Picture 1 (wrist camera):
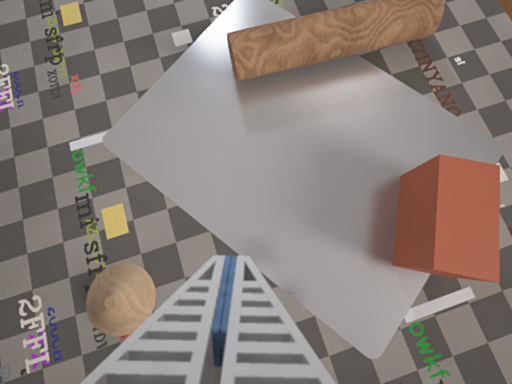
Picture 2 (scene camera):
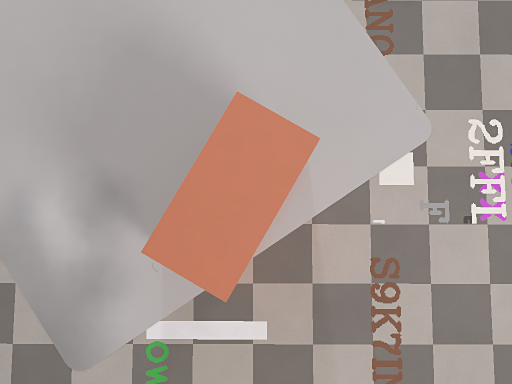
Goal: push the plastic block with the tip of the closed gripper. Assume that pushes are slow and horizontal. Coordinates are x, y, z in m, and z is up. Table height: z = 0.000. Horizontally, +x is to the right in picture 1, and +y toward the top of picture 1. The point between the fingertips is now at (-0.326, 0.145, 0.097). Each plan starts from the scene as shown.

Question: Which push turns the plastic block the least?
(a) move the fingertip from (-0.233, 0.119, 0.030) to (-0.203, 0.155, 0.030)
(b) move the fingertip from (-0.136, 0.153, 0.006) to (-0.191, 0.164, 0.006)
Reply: (a)
